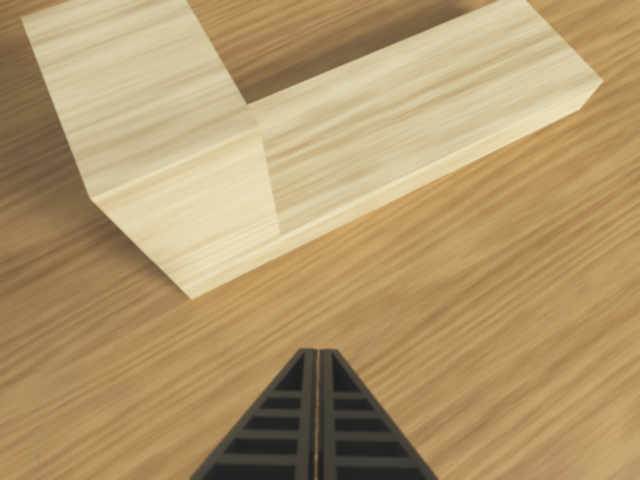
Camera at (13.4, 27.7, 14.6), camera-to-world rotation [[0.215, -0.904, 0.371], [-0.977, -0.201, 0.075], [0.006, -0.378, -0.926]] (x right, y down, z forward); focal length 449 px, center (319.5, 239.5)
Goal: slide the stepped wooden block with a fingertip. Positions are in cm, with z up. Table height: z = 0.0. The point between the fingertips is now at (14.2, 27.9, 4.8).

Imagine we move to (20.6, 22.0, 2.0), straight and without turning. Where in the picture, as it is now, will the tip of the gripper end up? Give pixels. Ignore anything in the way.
(547, 219)

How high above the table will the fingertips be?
2.0 cm

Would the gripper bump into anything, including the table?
No
